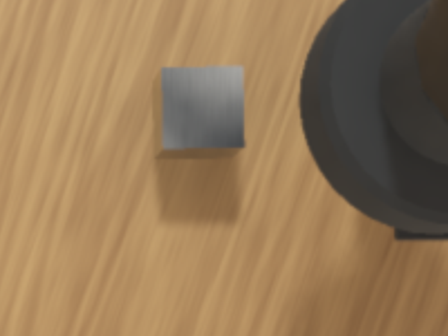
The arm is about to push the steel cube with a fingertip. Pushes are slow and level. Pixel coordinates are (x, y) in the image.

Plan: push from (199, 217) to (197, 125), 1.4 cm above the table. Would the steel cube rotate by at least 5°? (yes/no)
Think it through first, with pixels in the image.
In the image, it goes mostly up.
The center of mass is at (197, 113).
The push's line passes through the center of mass.
Pushing up, through the center of mass, slides it with almost no turn.
Answer: no
